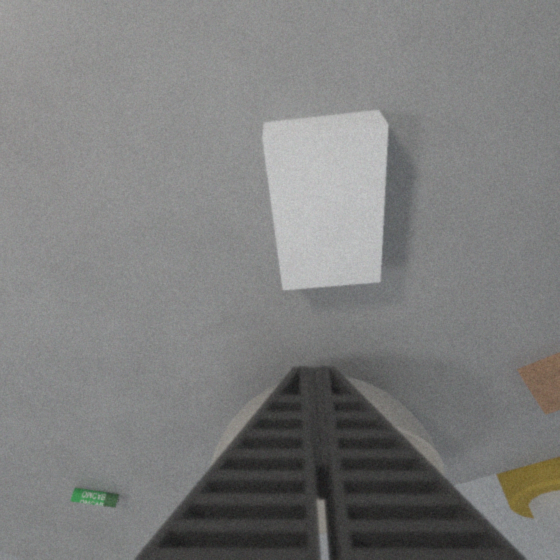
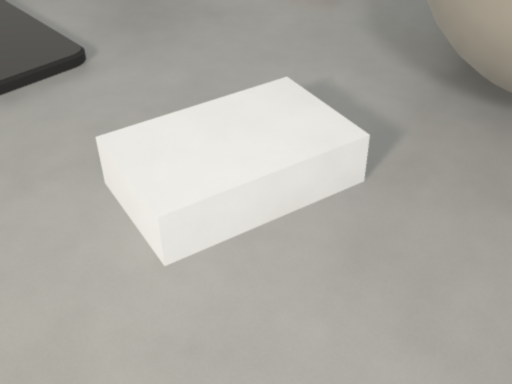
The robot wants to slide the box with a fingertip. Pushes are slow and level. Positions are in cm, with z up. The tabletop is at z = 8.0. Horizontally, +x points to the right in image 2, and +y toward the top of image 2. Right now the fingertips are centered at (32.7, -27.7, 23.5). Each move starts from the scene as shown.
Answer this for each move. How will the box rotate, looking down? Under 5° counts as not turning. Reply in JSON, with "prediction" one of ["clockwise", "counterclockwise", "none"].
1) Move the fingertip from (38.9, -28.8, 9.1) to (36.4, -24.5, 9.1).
{"prediction": "counterclockwise"}
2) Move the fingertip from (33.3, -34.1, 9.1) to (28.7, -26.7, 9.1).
{"prediction": "clockwise"}
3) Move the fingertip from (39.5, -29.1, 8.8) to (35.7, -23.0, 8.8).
{"prediction": "counterclockwise"}
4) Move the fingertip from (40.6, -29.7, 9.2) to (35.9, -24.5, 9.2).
{"prediction": "counterclockwise"}
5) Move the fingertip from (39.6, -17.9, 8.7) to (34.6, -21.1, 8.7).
{"prediction": "counterclockwise"}
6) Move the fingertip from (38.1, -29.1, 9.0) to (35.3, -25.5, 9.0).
{"prediction": "counterclockwise"}
